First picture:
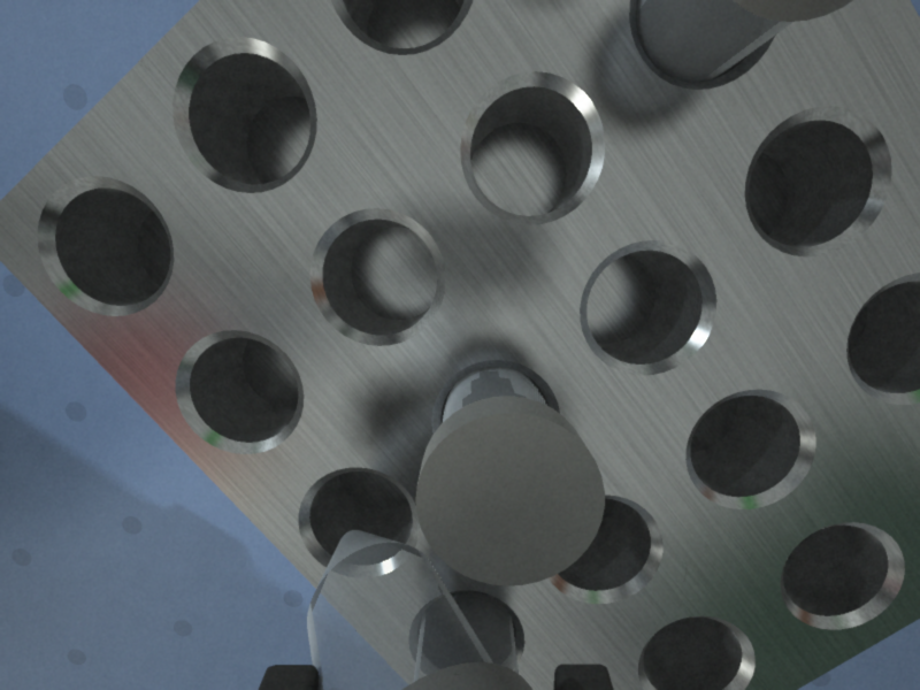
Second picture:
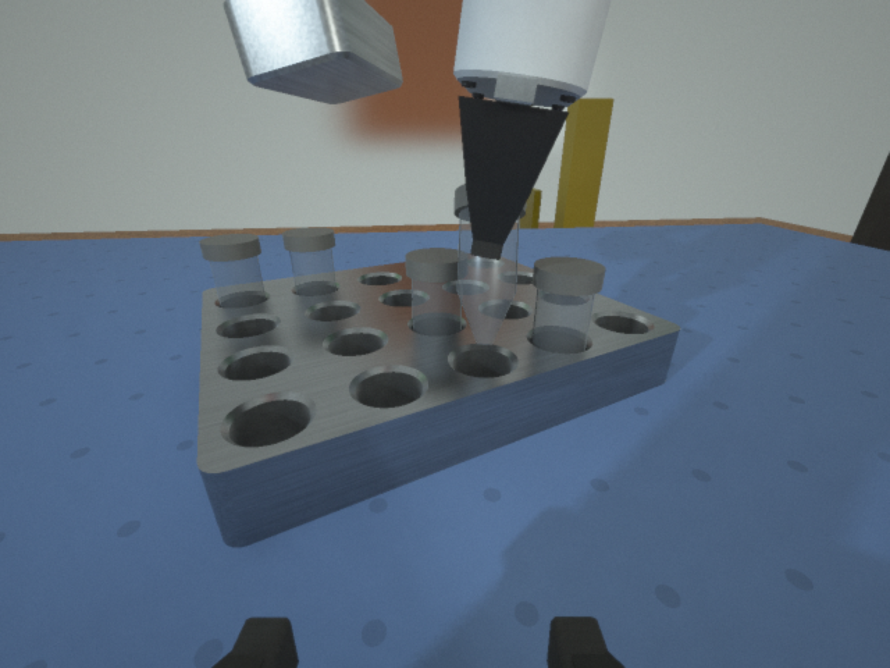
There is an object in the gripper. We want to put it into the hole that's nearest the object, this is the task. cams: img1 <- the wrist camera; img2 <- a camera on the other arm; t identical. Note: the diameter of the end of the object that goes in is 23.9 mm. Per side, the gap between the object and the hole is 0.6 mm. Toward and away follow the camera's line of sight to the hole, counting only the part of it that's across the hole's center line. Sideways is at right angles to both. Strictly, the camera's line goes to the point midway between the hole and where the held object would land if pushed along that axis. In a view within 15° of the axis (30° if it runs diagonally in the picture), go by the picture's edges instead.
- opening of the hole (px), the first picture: (359, 524)
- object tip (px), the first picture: (353, 542)
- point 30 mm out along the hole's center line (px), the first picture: (318, 625)
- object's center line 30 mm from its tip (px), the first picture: (389, 639)
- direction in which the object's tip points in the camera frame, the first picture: [-0.41, -0.13, 0.90]
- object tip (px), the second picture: (484, 344)
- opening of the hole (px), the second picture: (482, 359)
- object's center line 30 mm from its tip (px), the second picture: (487, 270)
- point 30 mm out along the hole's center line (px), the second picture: (486, 289)
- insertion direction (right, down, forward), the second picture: [0.00, 0.90, 0.43]
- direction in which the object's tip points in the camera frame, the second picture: [-0.04, 1.00, 0.01]
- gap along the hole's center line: 6.7 mm
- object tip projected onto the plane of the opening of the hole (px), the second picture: (483, 359)
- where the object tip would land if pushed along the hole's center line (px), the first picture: (360, 525)
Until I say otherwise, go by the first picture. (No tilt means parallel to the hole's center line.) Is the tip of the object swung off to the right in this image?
No.
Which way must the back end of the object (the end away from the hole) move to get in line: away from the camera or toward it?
Away from the camera
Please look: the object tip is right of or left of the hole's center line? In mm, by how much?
right, 0.3 mm
